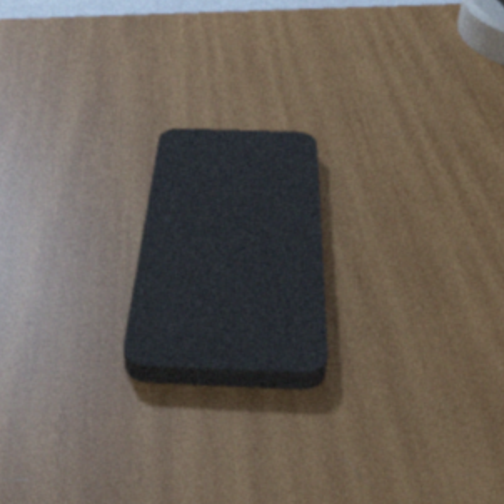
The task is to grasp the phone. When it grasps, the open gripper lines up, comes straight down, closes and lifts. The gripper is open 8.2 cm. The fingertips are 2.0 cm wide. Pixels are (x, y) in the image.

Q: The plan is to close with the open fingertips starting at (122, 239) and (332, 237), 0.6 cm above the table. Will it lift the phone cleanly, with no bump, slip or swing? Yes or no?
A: Yes
